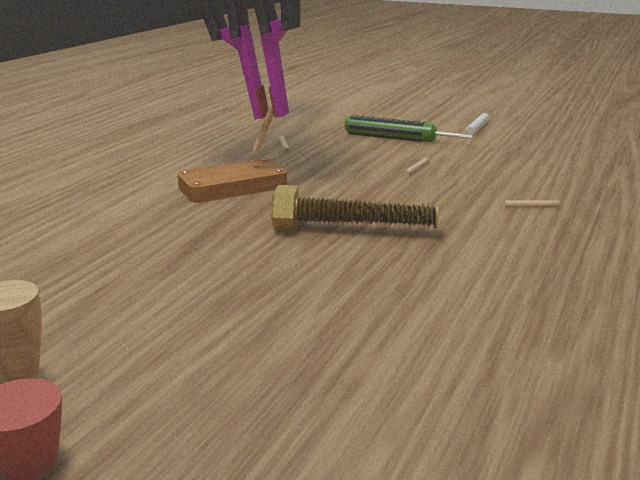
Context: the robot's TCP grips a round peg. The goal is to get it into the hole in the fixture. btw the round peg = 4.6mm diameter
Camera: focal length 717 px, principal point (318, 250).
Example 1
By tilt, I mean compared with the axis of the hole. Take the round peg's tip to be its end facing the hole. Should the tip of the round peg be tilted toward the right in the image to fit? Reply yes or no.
yes
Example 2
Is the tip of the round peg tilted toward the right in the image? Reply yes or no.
no
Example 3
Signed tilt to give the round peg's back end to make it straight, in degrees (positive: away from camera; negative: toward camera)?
+11°
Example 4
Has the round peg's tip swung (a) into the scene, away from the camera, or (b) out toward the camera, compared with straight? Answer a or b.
a
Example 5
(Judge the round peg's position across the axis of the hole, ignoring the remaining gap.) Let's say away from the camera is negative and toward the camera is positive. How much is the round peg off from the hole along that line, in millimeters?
+5.9 mm
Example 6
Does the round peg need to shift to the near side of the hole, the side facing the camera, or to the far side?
far
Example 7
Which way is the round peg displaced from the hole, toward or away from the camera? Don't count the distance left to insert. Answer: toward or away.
toward
